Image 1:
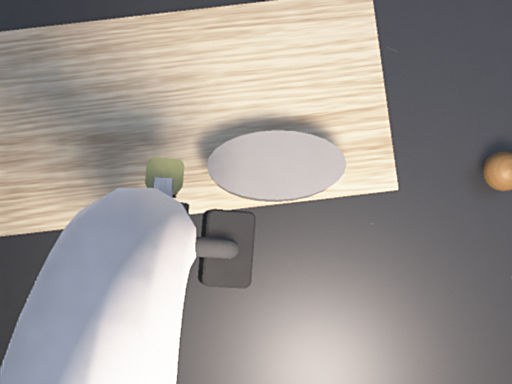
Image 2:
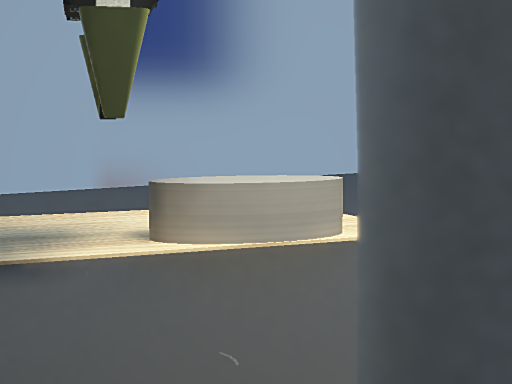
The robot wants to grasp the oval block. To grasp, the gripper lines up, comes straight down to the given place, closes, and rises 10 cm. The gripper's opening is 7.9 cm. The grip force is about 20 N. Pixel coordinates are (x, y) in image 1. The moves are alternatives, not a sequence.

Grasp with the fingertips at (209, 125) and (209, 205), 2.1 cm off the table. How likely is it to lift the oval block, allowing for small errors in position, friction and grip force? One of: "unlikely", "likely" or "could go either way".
unlikely

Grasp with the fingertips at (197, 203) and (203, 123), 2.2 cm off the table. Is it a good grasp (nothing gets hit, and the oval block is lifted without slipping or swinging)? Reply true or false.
false

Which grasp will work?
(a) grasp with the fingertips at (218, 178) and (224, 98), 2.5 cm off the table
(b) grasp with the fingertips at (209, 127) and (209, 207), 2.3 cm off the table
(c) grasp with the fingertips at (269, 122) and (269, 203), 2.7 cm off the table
(c)

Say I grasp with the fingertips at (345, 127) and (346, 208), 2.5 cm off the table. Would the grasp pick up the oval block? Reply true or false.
false

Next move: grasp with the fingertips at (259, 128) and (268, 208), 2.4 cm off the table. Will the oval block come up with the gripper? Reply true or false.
true

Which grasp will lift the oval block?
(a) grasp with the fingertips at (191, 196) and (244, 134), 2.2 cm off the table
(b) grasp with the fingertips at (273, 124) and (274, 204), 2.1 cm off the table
(b)
